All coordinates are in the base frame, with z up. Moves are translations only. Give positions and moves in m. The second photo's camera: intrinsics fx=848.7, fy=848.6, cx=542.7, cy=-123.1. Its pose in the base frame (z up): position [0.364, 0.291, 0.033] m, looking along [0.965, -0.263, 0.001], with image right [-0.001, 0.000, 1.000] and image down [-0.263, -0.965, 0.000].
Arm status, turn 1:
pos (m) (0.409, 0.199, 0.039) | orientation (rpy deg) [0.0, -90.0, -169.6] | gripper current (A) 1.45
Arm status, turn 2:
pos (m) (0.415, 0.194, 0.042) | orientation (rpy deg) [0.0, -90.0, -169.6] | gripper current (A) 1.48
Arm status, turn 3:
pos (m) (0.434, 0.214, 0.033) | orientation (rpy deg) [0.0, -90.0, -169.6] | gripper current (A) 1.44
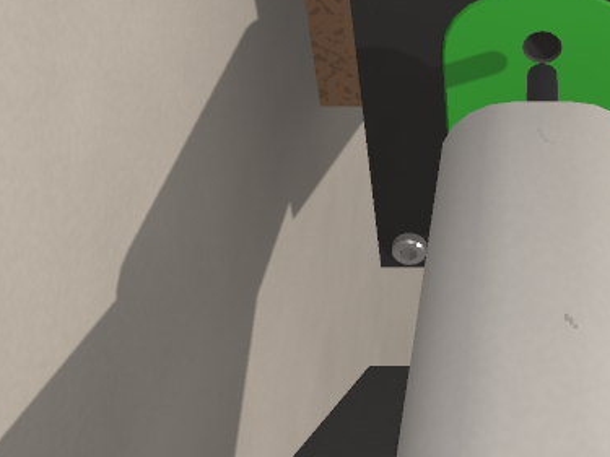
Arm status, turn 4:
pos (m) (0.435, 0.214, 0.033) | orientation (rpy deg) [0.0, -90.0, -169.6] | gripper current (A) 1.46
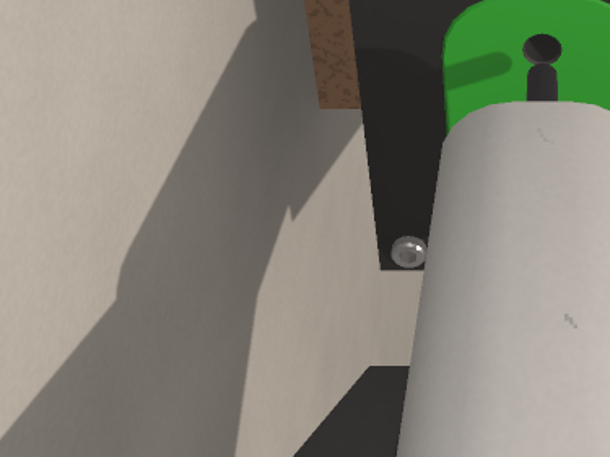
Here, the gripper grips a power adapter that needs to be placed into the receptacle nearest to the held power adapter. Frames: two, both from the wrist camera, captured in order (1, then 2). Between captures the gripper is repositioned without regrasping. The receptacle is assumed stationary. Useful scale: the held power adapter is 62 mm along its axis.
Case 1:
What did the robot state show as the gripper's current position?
(0.435, 0.214, 0.033)
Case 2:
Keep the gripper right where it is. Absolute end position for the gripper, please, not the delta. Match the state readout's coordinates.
(0.435, 0.214, 0.033)
